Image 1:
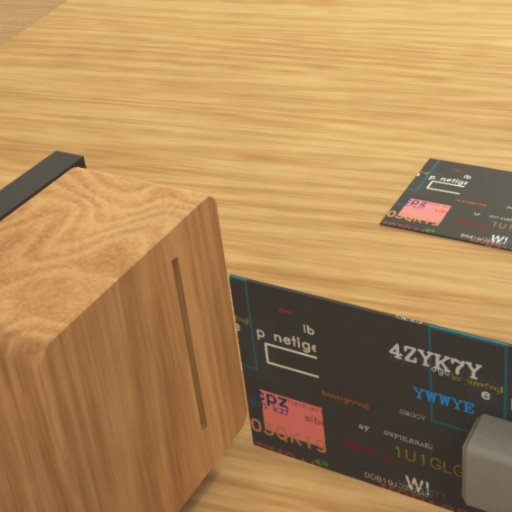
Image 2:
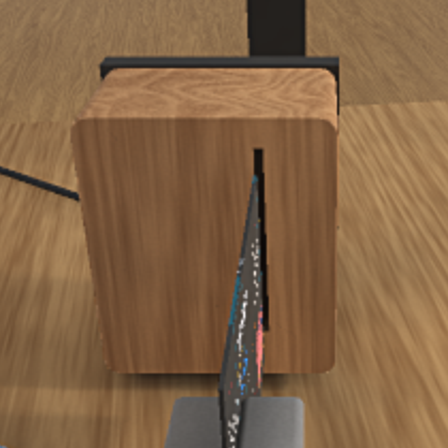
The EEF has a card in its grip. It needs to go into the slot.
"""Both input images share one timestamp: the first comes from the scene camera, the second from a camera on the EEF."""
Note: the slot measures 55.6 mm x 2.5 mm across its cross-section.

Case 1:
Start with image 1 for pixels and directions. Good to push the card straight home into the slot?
Yes. It's lined up and straight, so slide it straight in.
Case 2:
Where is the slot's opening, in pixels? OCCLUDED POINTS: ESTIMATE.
(190,348)
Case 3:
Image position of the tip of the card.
(242,363)
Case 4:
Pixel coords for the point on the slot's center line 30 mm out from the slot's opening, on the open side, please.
(294,379)
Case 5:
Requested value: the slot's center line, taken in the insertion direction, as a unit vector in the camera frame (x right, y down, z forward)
[-0.88, -0.16, 0.44]
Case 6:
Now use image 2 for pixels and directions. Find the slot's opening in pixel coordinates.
(261,245)
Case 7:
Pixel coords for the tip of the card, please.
(259,273)
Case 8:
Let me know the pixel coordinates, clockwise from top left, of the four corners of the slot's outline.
(253,148), (263,148), (269,331), (260,331)
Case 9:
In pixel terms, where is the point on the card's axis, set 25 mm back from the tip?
(252,325)
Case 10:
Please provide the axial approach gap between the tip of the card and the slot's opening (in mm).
15
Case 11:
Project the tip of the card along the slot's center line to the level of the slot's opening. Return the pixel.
(262,245)
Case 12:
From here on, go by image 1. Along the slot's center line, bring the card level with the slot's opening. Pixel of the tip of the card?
(190,348)
